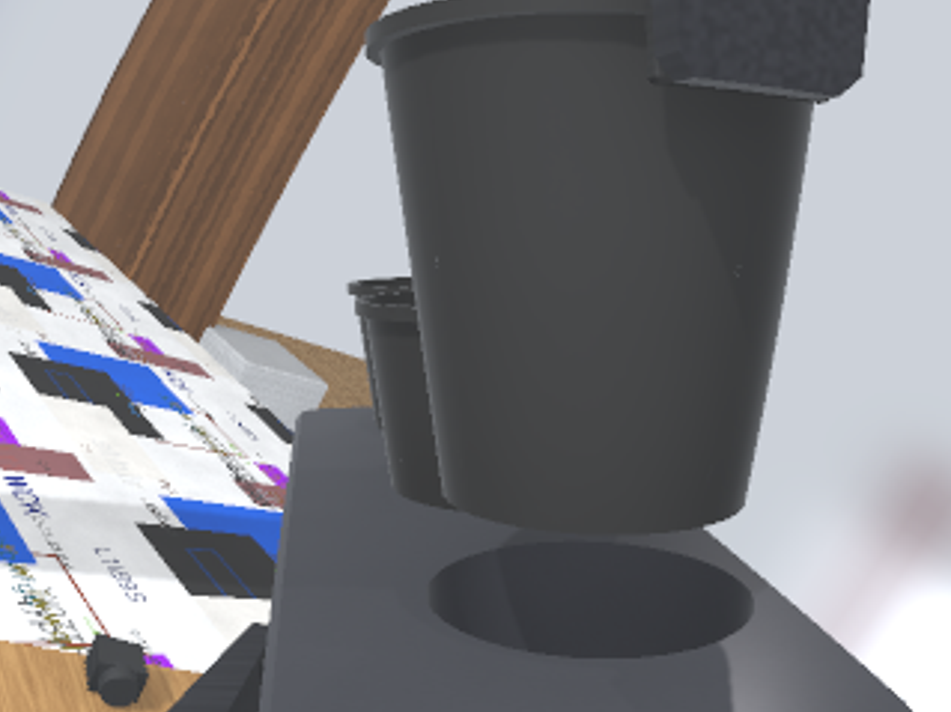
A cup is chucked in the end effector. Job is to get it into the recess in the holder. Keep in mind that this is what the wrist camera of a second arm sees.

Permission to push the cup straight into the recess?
Yes. It's lined up and straight, so slide it straight in.
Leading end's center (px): (594, 490)
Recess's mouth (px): (590, 591)
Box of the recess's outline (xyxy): [425, 541, 754, 658]
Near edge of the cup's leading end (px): (592, 534)
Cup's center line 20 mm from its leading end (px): (598, 304)
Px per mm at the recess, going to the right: 9.0
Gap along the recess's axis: 11.6 mm
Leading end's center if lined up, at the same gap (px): (594, 490)
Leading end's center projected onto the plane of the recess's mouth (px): (590, 590)
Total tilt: 0°
